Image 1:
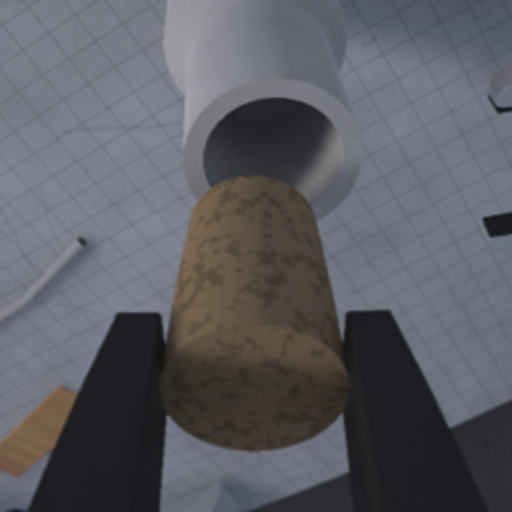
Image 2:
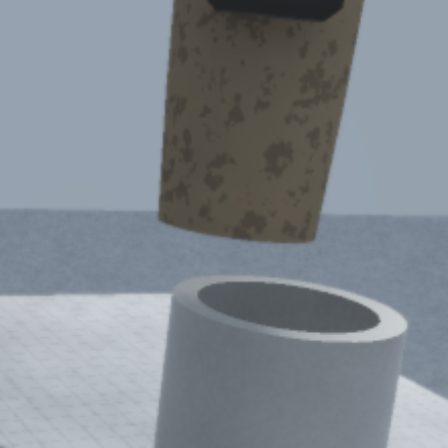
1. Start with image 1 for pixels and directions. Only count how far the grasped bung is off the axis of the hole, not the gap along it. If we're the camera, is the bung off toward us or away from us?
away from us

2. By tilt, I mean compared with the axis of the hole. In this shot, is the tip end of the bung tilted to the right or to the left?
It's tilted to the right.

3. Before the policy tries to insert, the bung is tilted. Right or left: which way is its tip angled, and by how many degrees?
Right, 3 degrees

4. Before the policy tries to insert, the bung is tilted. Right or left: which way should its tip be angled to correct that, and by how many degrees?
Left, 3 degrees

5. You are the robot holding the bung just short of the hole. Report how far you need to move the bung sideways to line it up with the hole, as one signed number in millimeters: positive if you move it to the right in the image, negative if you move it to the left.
+5.0 mm
